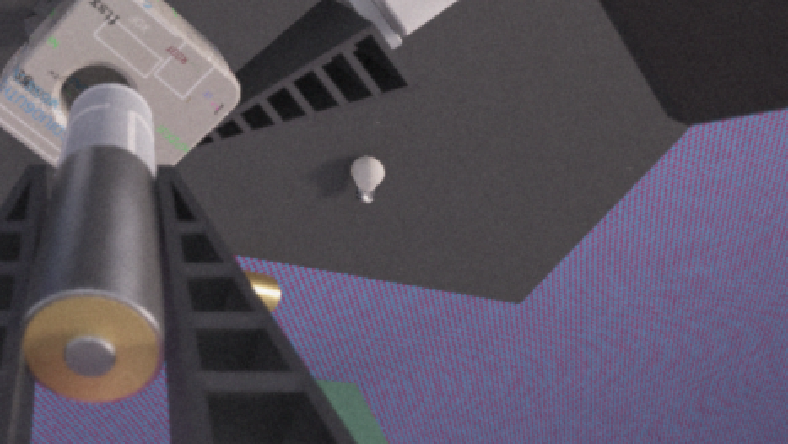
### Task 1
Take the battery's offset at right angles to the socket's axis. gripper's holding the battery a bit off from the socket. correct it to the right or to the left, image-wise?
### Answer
to the left
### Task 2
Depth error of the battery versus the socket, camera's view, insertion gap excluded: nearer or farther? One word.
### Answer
nearer
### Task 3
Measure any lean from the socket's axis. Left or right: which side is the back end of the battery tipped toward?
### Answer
Left
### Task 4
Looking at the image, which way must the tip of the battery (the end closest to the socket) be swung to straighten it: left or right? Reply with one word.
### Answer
left
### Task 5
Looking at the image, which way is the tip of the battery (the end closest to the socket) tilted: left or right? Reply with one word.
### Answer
right
